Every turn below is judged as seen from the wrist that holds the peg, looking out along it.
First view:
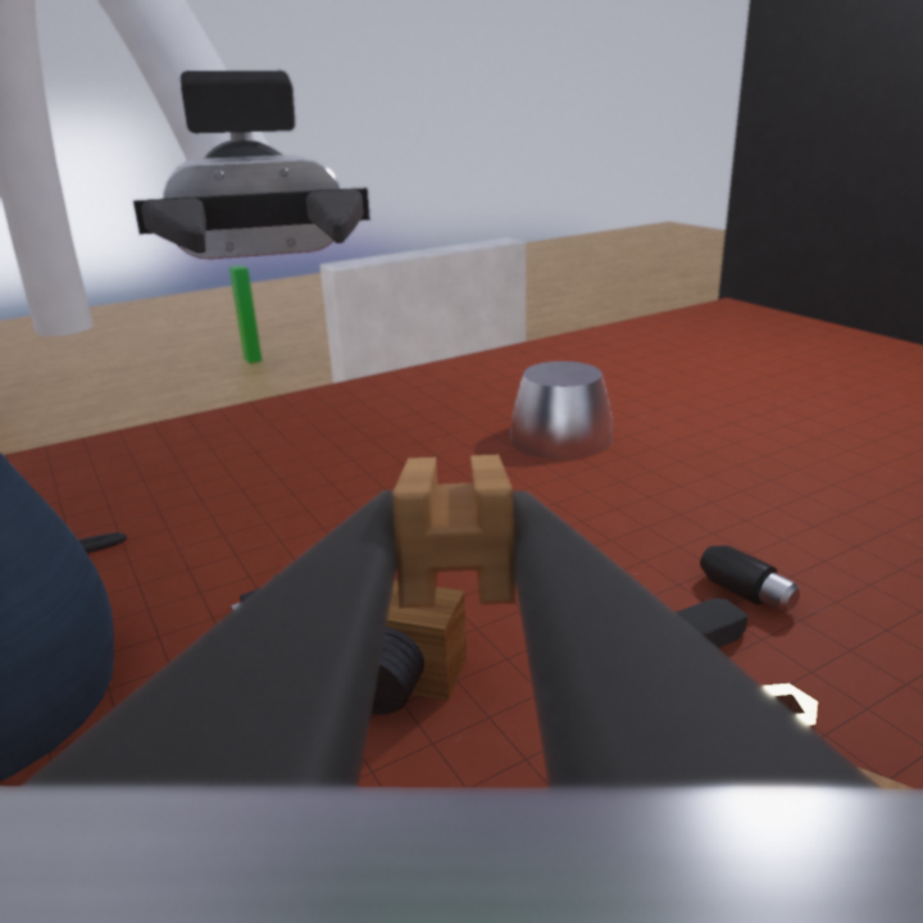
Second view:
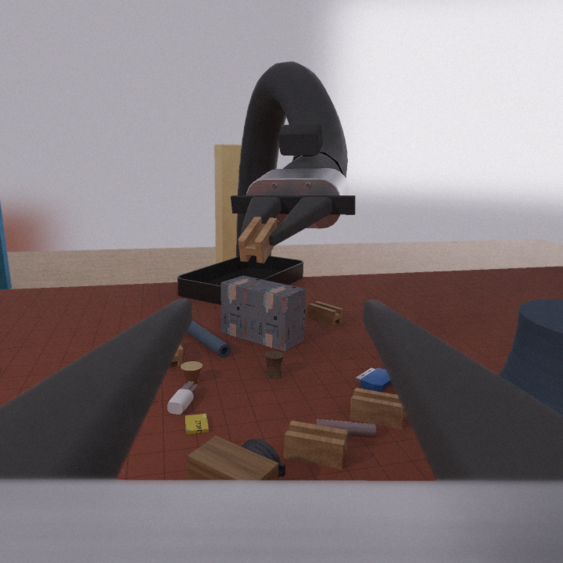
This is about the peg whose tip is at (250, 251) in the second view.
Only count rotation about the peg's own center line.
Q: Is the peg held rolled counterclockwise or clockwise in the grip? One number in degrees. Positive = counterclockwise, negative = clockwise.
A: +3
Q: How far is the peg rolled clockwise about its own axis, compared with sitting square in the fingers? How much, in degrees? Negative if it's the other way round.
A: -3
